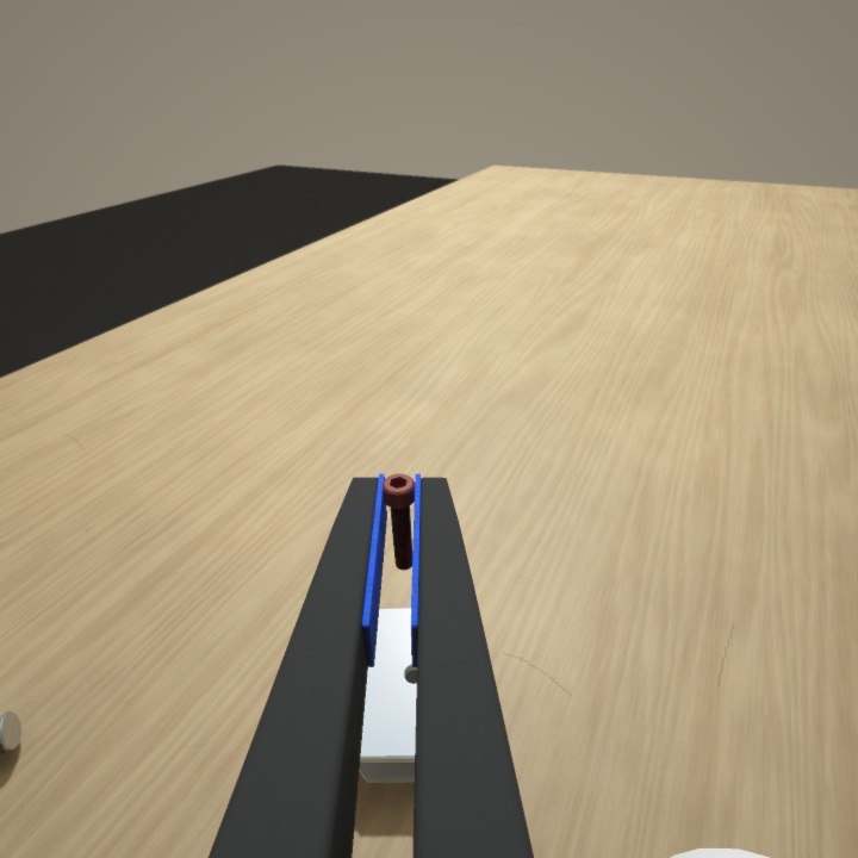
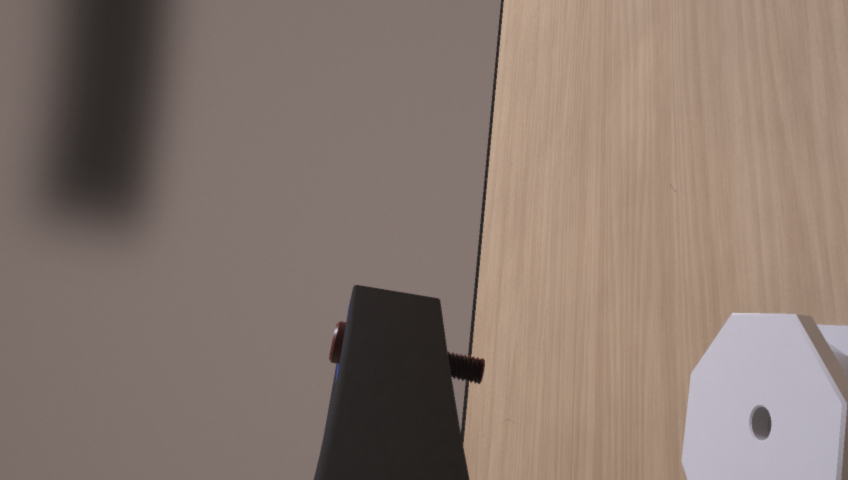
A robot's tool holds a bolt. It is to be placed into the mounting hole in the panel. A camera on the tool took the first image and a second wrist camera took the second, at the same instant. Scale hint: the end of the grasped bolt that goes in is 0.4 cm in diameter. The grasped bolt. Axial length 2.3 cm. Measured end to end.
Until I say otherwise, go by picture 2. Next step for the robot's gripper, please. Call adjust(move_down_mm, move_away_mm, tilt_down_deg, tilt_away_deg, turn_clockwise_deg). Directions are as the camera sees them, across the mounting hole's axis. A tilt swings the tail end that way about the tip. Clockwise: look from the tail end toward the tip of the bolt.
adjust(1.6, -1.3, 3, -2, 0)
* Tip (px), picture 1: (404, 563)
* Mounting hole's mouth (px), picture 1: (413, 673)
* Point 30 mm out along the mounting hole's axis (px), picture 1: (407, 608)
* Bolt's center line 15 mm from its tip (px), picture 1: (400, 511)
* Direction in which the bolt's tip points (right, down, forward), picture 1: [0.02, 0.83, 0.55]
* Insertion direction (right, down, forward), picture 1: [0.03, 0.80, 0.60]
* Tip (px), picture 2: (481, 371)
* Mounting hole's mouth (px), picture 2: (759, 423)
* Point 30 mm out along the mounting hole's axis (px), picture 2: (570, 395)
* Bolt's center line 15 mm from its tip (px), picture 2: (383, 351)
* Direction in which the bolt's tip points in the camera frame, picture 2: [0.98, 0.21, 0.05]
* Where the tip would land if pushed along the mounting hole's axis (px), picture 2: (755, 412)
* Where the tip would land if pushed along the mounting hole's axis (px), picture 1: (414, 666)
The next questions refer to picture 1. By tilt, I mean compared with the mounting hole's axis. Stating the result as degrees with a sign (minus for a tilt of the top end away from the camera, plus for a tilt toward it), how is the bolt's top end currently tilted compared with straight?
-3.6°
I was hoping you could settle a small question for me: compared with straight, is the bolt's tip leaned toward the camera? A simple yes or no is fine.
Yes
